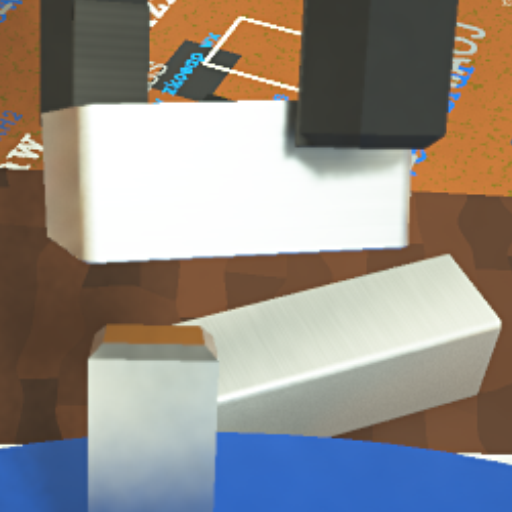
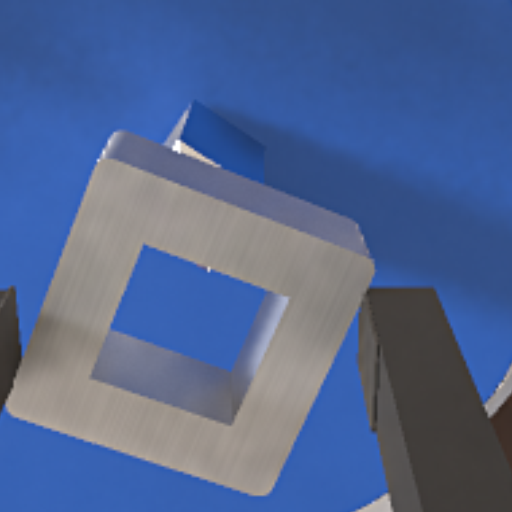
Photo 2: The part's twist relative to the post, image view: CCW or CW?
CCW

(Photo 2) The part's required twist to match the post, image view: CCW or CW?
CW

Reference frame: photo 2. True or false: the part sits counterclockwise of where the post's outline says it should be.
True.

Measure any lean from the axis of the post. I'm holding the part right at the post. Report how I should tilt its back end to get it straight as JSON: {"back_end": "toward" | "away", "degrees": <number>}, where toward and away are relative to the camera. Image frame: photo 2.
{"back_end": "away", "degrees": 2}

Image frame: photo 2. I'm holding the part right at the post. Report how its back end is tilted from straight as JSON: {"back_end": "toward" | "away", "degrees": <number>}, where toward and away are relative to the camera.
{"back_end": "toward", "degrees": 2}

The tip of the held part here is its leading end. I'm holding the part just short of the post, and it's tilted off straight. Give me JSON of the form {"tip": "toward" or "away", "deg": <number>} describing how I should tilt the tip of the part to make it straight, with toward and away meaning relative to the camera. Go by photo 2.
{"tip": "toward", "deg": 2}

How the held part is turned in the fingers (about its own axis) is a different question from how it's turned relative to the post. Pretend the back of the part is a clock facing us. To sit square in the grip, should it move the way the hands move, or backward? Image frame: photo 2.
It should move backward, 23°.

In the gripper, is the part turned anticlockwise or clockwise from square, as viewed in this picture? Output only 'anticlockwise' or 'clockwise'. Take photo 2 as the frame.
clockwise

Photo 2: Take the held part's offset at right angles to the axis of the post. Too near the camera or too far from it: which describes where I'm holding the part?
Too far from it.

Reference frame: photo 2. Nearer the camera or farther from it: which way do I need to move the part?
Nearer the camera.

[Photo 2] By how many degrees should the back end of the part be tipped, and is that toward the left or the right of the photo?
2°, toward the left.

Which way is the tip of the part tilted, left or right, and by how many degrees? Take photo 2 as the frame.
Left, 2 degrees

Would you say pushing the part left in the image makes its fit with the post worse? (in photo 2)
No

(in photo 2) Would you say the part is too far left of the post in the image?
No

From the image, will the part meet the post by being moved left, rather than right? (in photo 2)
Yes
